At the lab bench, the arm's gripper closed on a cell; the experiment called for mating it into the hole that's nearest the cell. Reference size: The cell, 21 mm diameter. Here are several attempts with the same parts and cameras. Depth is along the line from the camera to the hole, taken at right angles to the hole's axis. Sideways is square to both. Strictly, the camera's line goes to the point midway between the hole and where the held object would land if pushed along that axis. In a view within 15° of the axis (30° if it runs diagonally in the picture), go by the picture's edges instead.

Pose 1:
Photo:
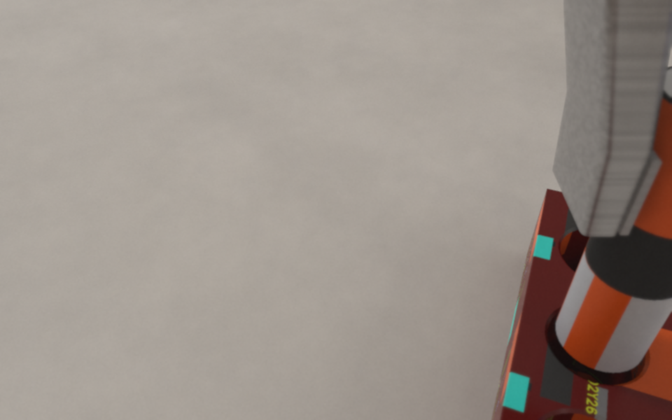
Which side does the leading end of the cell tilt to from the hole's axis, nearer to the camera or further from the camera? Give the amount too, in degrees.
0°
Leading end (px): (598, 336)
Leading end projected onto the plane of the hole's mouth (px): (596, 341)
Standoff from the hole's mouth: 2 mm

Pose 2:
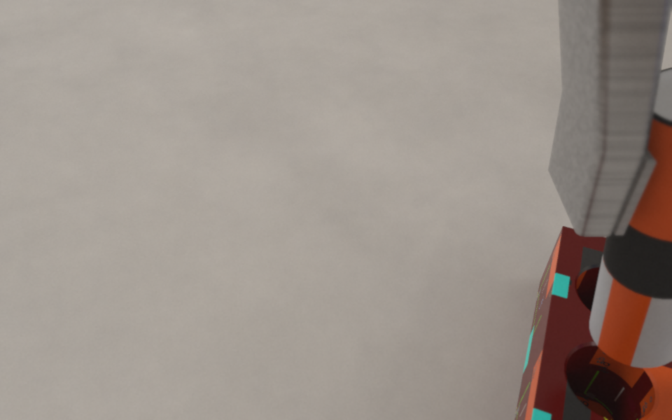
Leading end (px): (634, 331)
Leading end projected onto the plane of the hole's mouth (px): (603, 378)
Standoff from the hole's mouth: 23 mm

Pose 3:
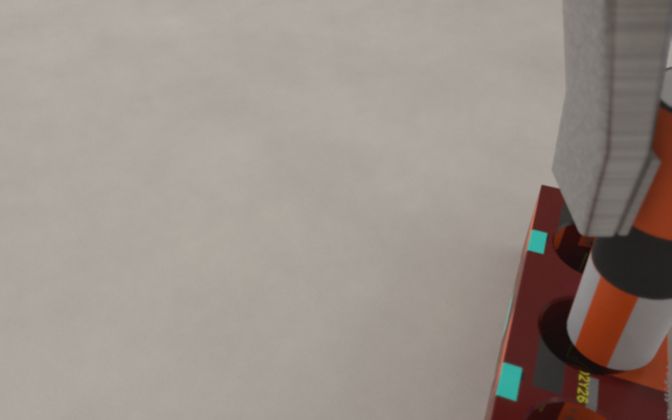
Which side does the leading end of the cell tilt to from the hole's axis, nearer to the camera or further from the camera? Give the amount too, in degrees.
Further, 3°
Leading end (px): (610, 334)
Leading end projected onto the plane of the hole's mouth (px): (606, 341)
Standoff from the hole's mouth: 3 mm
